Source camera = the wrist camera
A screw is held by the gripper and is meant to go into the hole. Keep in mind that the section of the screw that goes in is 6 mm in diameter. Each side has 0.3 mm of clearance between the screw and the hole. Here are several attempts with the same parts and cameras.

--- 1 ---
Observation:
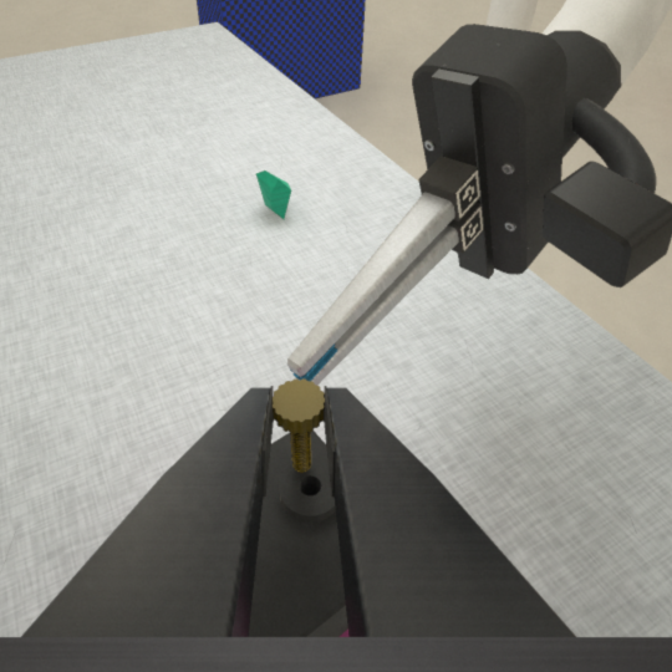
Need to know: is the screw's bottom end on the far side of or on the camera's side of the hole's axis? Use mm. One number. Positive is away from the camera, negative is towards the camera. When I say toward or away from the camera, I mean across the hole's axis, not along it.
6.4
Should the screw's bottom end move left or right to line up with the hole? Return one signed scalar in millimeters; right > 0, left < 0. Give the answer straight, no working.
2.4
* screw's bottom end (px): [302, 463]

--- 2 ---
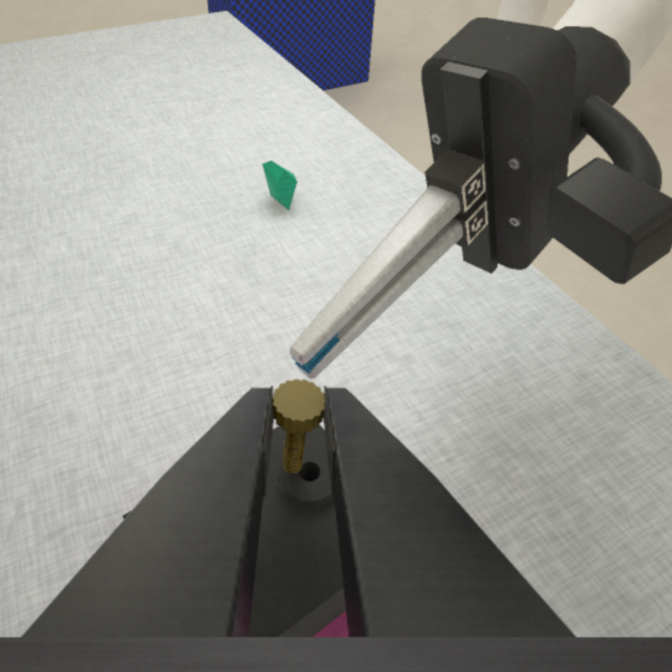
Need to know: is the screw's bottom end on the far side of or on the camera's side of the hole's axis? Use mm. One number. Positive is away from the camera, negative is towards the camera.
1.9
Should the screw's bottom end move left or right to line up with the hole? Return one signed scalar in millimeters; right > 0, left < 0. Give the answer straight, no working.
5.2
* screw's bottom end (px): [292, 465]

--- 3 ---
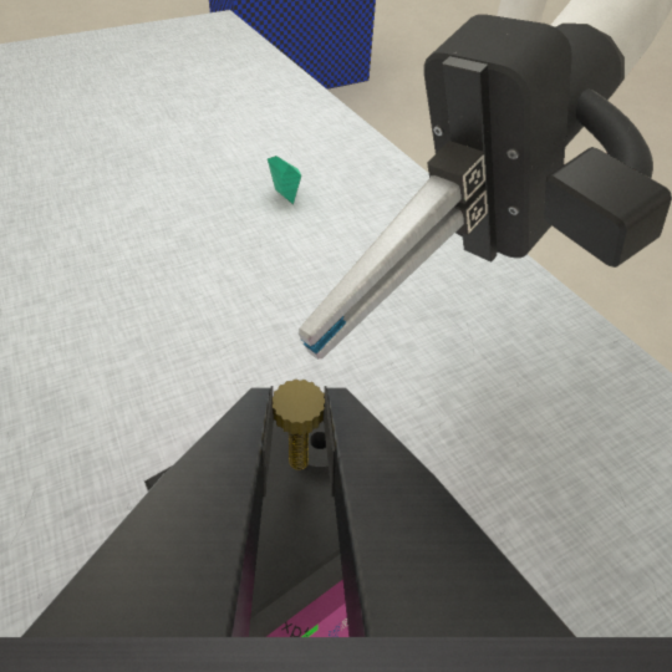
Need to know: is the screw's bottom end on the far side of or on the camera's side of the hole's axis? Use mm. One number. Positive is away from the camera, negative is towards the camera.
-9.4
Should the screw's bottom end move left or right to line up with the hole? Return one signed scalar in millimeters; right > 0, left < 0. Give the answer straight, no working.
6.4
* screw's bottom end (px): [298, 461]

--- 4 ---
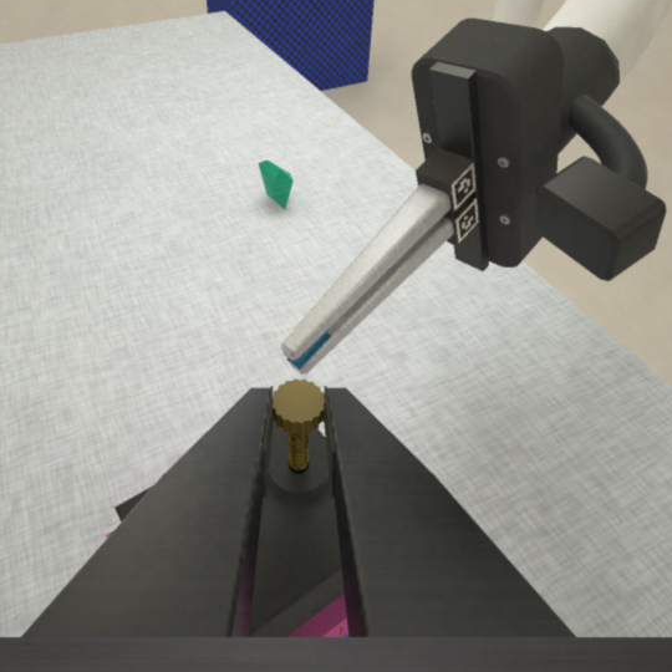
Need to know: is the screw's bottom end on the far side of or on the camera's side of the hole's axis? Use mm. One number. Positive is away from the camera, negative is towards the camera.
0.0
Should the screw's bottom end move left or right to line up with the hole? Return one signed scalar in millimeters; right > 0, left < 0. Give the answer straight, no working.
0.0
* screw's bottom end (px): [298, 461]
